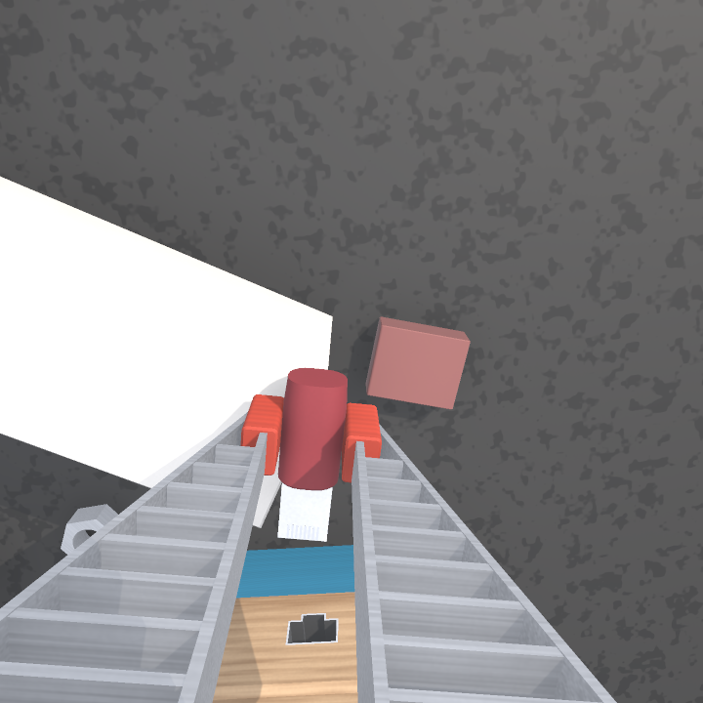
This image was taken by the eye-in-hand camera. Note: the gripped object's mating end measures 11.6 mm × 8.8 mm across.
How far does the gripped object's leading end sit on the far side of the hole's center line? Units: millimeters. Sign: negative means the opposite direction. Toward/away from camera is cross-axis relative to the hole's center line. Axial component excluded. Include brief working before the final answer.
Tip at (302, 531), hole at (312, 631)
Gap along the axis ≈ 30.8 mm
Pushed straight in, it lands at (312, 633)
Its miss has a component of 2.2 px to the near side
Scale that way ≈ 2.9 px/mm
Offset = 2.2 / 2.9 = 0.8 mm
Answer: -0.8

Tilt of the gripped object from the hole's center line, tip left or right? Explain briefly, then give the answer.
Tip at (302, 531)
30 mm back along its center line: (313, 419)
If it were straight, that would be at (292, 418)
The difference has a component of 21.6 px right
At about 4.43 px/mm, that's 21.6 / 4.43 = 4.9 mm
Its back end leans asin(4.9 / 30) = 9° that way, so its tip points left
Answer: Left

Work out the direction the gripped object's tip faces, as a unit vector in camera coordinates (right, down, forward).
[-0.11, 0.94, 0.31]

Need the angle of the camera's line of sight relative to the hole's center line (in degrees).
47

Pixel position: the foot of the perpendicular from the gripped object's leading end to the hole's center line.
(302, 530)
